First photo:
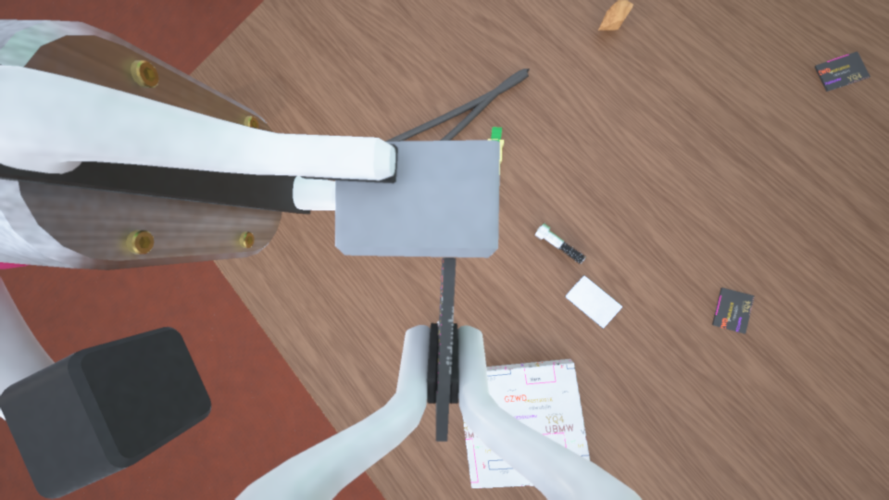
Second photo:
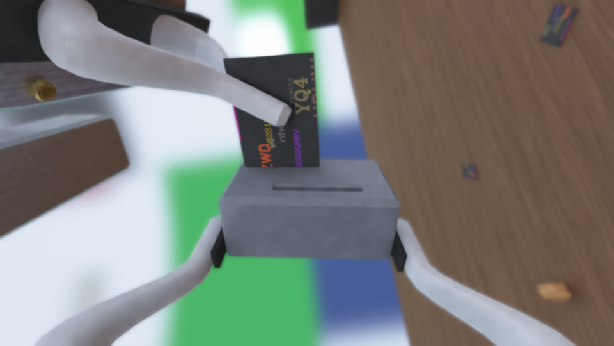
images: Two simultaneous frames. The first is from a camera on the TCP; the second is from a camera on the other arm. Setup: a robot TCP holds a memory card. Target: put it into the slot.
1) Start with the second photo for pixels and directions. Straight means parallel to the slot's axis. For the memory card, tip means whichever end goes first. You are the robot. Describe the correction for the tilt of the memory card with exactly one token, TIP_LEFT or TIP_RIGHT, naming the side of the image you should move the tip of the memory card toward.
TIP_LEFT
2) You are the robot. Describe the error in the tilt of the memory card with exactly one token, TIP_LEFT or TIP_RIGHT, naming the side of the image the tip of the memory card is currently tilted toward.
TIP_RIGHT
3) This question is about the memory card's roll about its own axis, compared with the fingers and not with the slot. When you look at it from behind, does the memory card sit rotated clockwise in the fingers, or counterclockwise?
clockwise
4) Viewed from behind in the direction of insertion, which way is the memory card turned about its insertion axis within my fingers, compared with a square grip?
Clockwise
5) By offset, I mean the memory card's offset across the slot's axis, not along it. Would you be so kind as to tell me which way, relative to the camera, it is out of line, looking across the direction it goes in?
Away from the camera
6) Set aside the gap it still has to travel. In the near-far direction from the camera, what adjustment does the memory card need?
Move it nearer the camera.
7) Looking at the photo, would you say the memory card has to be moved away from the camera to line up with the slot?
No
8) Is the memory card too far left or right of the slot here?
left
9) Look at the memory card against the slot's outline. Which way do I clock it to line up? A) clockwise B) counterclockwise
B
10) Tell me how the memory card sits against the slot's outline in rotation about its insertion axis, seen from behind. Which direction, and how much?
Clockwise, 7 degrees
